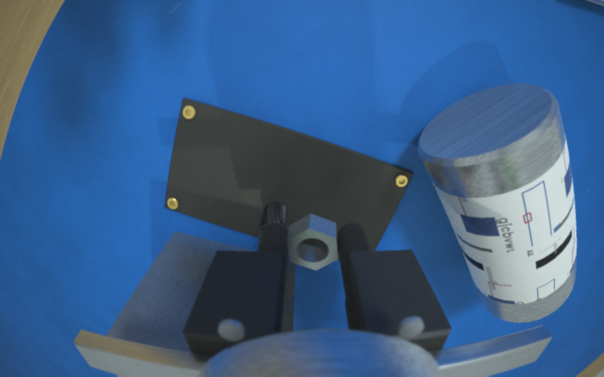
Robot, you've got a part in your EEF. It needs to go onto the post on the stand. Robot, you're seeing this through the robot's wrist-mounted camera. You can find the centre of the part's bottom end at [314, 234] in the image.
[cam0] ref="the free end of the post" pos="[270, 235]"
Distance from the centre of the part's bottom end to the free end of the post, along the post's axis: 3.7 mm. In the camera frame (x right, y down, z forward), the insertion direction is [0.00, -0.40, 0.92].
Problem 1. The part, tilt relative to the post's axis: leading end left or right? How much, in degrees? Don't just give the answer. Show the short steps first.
Leading end at [314, 234]
10 mm back along its center line: [312, 250]
If it were straight, that would be at [314, 247]
The difference has a component of 1.6 px left
At about 2.55 px/mm, that's 1.6 / 2.55 = 0.6 mm
Its tail end leans asin(0.6 / 10) = 3° that way, so its leading end points right
=> Right, 3 degrees

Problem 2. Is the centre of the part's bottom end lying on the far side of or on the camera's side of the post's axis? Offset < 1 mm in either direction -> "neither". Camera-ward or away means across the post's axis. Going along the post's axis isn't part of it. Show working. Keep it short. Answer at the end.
Leading end at [314, 234], post at [270, 235]
Gap along the axis ≈ 3.7 mm
Pushed straight on, it lands at [313, 230]
Its miss has a component of 9.0 px towards the camera
Scale that way ≈ 1.97 px/mm
Offset = 9.0 / 1.97 = 4.6 mm
=> Camera's side

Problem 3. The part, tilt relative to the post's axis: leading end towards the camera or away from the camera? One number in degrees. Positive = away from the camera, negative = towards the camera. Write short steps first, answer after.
Leading end at [314, 234]
10 mm back along its center line: [312, 250]
If it were straight, that would be at [314, 247]
The difference has a component of 2.7 px away from the camera
At about 2.11 px/mm, that's 2.7 / 2.11 = 1.3 mm
Its tail end leans asin(1.3 / 10) = 7° that way, so its leading end points towards the camera
=> -7

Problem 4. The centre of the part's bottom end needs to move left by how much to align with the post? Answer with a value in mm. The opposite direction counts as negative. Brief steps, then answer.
Leading end at [314, 234], post at [270, 235]
Gap along the axis ≈ 3.7 mm
Pushed straight on, it lands at [313, 230]
Its miss has a component of 42.7 px right
Scale that way ≈ 2.32 px/mm
Offset = 42.7 / 2.32 = 18.4 mm
=> 18.4
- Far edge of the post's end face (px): [270, 246]
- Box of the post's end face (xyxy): [257, 224, 283, 246]
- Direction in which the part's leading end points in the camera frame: [0.07, -0.50, 0.86]
